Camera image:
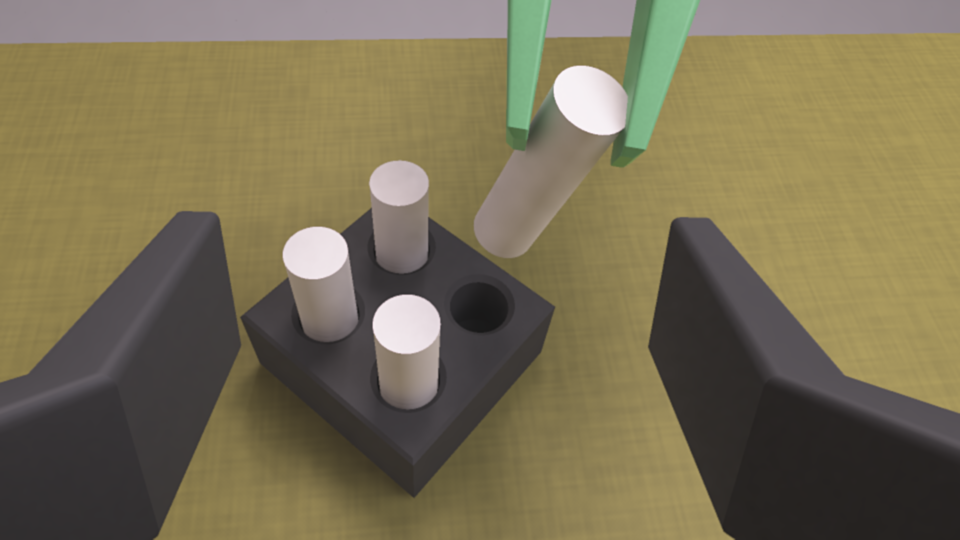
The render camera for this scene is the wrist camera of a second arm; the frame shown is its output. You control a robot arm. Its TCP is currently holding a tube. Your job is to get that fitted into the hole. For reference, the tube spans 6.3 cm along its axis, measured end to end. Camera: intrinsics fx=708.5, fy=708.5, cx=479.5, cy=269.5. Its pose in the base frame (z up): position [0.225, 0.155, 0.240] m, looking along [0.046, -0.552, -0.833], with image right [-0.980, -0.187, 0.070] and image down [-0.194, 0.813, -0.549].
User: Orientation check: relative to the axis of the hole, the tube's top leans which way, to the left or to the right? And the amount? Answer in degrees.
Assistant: 14° right

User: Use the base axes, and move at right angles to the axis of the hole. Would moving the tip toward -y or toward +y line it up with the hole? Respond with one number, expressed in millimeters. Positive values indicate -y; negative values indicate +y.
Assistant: -3.2

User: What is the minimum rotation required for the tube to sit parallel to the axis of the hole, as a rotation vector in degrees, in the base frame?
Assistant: [5, 14, 0]

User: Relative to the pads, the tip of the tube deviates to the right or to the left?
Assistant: left

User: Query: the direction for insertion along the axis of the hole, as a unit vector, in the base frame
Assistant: [0.00, 0.00, -1.00]

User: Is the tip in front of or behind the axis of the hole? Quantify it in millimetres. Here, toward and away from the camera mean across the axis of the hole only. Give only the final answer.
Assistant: 3.0 mm behind

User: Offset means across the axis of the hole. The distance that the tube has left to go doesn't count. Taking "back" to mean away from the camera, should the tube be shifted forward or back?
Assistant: forward

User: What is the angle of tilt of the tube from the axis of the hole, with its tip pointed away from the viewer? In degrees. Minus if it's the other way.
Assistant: 6

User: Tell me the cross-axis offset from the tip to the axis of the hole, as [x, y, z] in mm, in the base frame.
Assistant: [3.6, 3.2, 0.0]
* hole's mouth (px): [479, 303]
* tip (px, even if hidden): [502, 231]
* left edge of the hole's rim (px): [450, 299]
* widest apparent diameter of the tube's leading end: 56 px
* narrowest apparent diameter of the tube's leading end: 46 px
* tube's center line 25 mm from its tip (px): [532, 187]
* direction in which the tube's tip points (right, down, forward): [-0.29, 0.41, 0.86]
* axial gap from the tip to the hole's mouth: 38.0 mm
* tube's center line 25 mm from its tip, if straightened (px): [511, 175]
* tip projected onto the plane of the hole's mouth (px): [491, 298]
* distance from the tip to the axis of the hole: 4.8 mm
